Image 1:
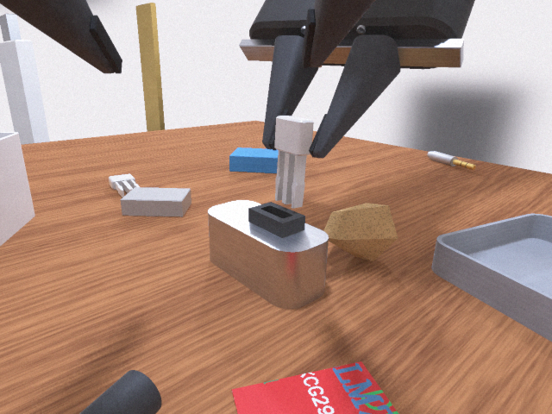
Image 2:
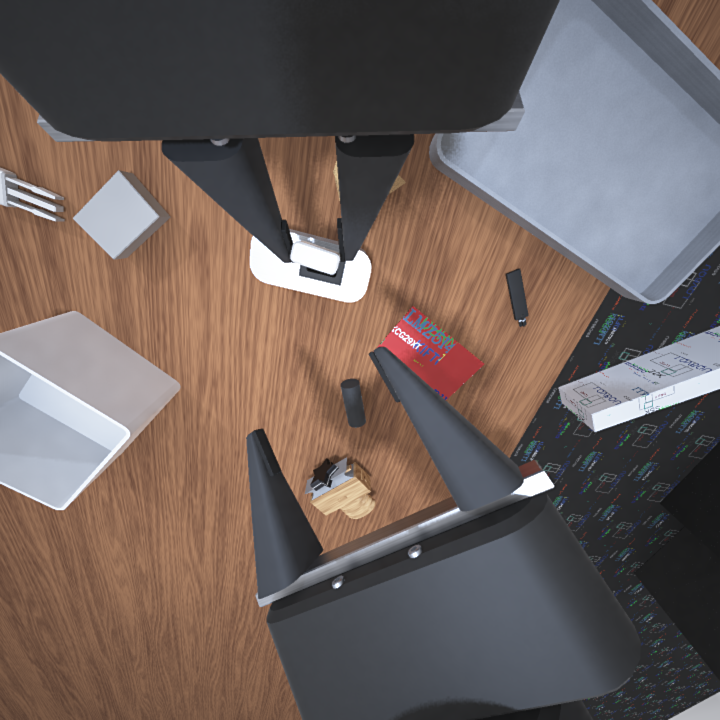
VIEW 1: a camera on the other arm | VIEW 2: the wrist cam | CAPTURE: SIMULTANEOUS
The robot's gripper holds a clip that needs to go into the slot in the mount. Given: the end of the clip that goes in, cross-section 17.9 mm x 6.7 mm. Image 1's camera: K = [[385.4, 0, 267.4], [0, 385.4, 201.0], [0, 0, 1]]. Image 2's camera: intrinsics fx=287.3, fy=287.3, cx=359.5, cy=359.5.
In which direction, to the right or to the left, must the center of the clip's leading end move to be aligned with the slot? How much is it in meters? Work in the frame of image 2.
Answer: Left, 0.0018 m
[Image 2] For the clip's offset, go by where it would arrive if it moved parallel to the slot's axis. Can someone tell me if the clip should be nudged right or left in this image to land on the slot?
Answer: It should be nudged left.
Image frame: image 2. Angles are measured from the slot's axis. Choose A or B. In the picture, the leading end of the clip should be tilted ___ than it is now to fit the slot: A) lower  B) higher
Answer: B
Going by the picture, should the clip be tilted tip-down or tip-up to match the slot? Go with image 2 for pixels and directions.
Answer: tip-up
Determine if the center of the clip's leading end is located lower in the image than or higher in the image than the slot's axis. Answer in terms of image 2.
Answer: Higher
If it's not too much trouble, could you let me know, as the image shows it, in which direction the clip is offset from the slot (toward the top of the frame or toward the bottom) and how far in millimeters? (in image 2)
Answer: Toward the top of the frame, 9.0 mm
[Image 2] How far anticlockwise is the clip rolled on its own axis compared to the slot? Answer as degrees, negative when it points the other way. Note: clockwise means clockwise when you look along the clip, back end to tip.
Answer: -4
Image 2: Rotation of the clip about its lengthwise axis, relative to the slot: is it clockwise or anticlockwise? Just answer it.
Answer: Clockwise
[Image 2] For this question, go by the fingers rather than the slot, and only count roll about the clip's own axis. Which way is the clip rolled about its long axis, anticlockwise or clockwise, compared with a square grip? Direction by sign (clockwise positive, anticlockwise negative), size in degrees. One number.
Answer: 20
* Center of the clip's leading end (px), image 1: (288, 203)
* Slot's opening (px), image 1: (276, 211)
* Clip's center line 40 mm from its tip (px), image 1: (293, 130)
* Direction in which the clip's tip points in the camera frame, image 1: [-0.05, 0.95, 0.31]
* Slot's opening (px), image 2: (322, 268)
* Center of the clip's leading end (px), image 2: (323, 253)
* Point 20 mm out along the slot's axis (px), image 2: (318, 273)
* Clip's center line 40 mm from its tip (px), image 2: (316, 257)
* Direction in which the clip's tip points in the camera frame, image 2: [-0.03, -0.39, 0.92]
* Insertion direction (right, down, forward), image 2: [-0.01, -0.43, 0.90]
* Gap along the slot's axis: 0.0027 m
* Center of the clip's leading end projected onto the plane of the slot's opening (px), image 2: (324, 253)
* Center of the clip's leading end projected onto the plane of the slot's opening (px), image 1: (288, 207)
